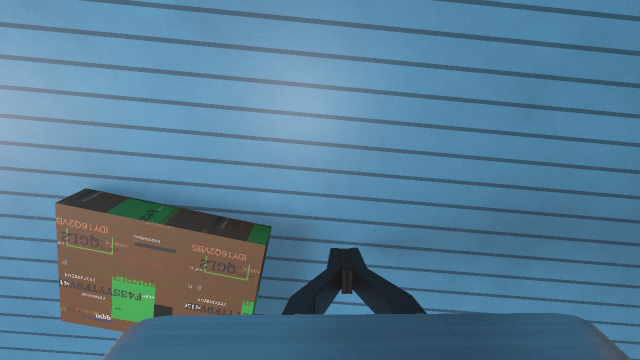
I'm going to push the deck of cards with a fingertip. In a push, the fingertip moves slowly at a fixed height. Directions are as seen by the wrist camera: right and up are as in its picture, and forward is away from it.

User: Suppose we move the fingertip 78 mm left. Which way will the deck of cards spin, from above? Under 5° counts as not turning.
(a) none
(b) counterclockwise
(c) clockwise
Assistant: b
